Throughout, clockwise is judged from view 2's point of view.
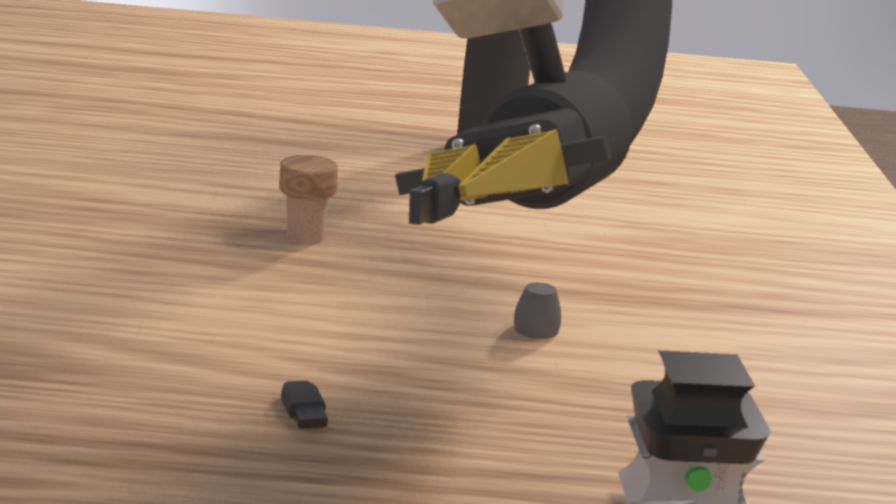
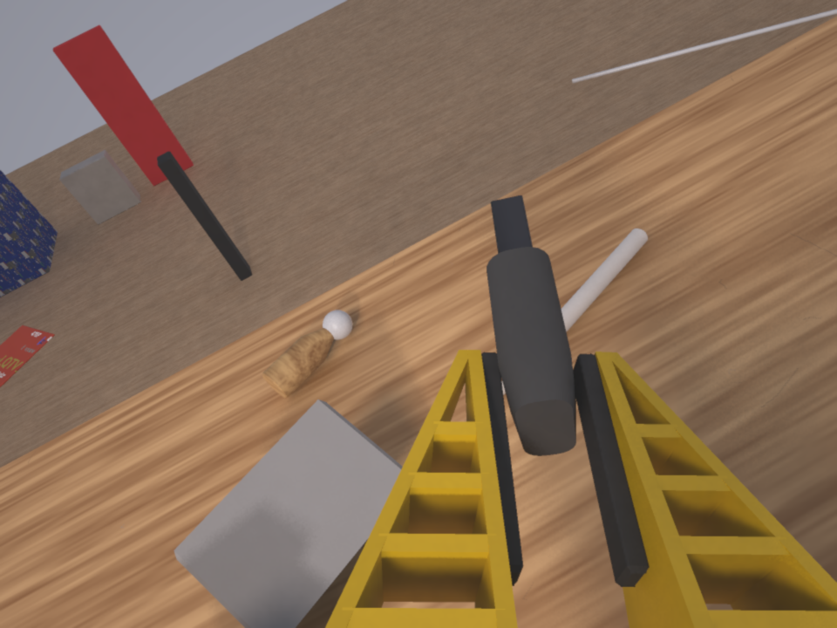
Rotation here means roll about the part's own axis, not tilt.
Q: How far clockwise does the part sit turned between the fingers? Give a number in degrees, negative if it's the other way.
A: -16
